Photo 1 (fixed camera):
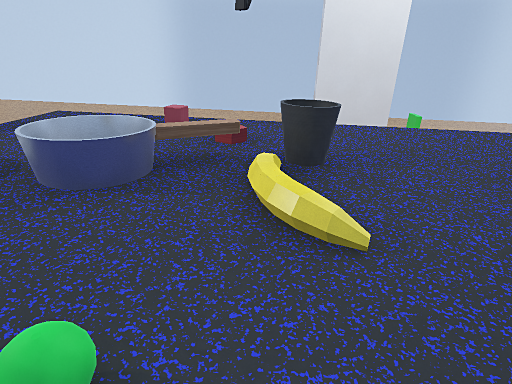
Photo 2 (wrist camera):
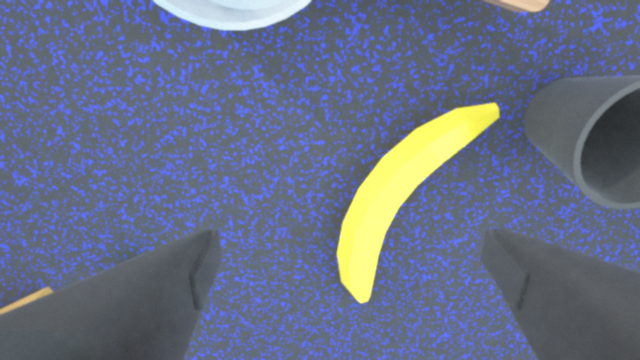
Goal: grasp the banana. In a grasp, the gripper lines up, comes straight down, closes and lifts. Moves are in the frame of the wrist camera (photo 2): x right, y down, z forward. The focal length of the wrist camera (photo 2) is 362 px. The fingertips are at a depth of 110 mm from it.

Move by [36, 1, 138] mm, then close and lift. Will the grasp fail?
Yes

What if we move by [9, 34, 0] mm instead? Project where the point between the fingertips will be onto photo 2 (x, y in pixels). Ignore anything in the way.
[382, 357]

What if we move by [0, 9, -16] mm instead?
[357, 290]
